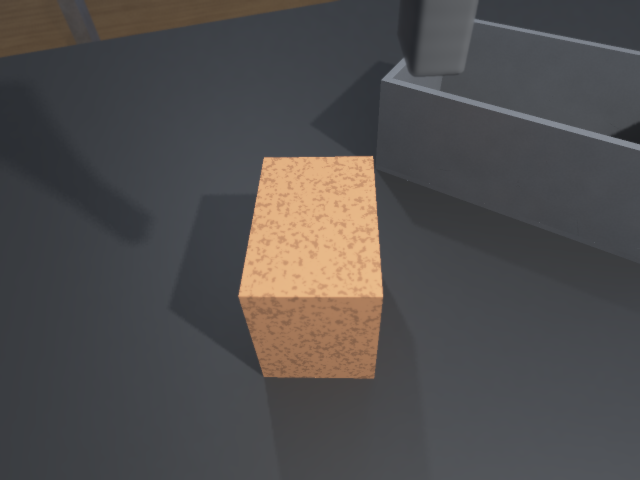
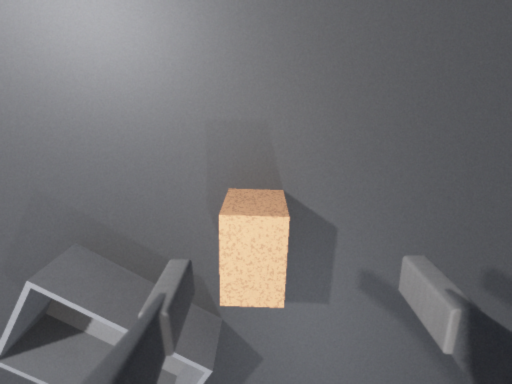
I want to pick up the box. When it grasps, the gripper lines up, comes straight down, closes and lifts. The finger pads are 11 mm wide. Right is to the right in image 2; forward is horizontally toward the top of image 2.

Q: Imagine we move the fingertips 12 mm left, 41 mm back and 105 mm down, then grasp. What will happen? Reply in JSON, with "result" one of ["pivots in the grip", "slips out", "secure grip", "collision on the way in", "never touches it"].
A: {"result": "secure grip"}

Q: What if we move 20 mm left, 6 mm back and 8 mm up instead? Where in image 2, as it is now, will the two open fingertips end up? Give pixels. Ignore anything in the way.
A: (126, 306) and (343, 303)

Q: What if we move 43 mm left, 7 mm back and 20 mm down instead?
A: (101, 261) and (268, 258)

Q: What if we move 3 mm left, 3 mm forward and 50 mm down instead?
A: (210, 213) and (350, 210)

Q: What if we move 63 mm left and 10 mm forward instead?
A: (2, 249) and (208, 245)
